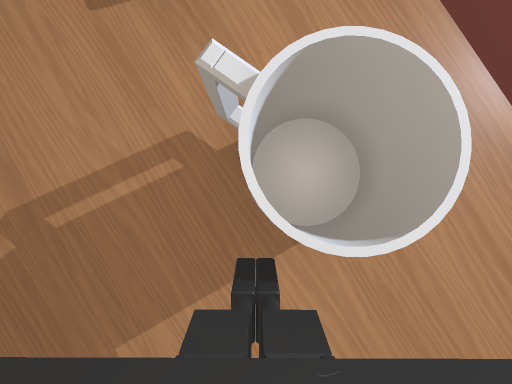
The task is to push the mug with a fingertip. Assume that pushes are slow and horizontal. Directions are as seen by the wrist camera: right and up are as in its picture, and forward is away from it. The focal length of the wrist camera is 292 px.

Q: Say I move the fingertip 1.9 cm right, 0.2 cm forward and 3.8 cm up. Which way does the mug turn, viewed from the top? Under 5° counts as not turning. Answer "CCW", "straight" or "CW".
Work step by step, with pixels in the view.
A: The push goes from [255, 278] to [295, 198].
In the view, it goes mostly up.
The center of mass is at [309, 156]. Projected to the push's height, it's at [317, 150].
The push's line passes through the center of mass.
Pushing up, through the center of mass, slides it with almost no turn.
Answer: straight

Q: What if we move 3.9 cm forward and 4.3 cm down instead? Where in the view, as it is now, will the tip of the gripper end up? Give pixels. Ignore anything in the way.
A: [255, 330]

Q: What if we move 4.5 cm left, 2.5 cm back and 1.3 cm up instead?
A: [137, 263]
